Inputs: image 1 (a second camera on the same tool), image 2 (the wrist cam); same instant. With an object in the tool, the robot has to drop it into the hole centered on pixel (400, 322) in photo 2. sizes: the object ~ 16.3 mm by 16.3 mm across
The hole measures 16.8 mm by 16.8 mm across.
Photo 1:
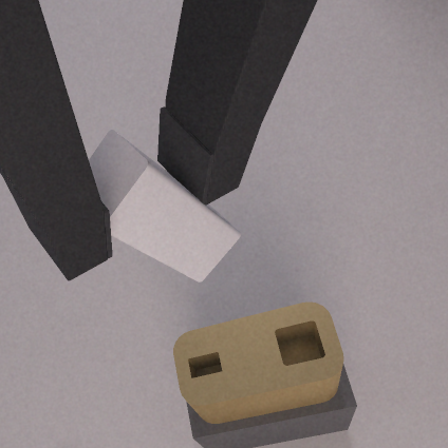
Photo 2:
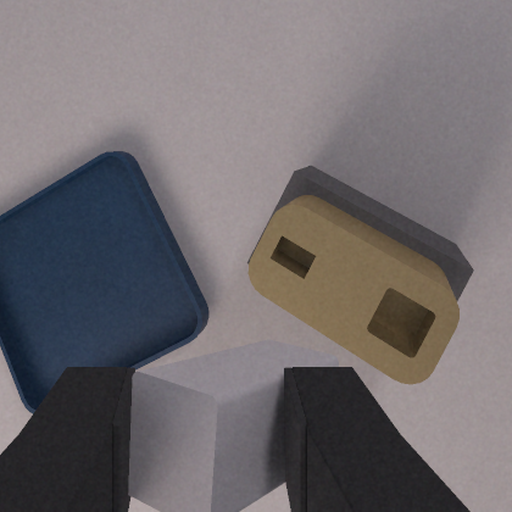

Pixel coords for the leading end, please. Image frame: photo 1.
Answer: (202, 242)

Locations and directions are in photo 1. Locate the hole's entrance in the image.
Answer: (299, 343)

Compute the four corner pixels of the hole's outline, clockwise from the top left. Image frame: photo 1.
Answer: (274, 329), (314, 320), (326, 357), (283, 366)

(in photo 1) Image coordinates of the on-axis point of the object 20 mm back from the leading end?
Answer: (157, 212)

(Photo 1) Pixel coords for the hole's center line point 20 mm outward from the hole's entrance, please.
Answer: (298, 324)

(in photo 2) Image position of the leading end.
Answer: (298, 392)

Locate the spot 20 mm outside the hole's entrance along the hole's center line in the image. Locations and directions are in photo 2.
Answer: (402, 343)

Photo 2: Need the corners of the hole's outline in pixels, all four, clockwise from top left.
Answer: (388, 286), (437, 314), (413, 360), (365, 330)

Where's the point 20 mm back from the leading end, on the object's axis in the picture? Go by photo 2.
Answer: (238, 417)

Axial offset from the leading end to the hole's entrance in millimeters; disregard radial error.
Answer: 90.8 mm

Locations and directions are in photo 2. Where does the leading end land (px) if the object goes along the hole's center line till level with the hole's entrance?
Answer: (336, 280)

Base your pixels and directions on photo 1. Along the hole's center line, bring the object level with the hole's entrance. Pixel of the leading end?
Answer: (242, 354)

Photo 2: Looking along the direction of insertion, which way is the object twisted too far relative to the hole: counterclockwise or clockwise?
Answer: counterclockwise

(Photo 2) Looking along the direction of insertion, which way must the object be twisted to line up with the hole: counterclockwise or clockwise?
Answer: clockwise

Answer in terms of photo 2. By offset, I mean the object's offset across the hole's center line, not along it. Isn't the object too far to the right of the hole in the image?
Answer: No

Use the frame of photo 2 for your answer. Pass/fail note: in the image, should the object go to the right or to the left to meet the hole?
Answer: To the right

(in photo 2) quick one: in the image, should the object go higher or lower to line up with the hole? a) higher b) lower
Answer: b

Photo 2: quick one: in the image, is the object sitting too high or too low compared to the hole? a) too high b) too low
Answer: a

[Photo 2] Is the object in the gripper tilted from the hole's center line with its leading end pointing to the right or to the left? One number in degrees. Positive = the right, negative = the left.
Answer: +20

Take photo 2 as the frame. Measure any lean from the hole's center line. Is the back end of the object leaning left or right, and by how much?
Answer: Left, 20°

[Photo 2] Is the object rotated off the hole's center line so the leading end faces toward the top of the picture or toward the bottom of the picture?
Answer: down

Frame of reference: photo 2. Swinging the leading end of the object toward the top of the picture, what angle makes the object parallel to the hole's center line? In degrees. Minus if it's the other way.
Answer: +8
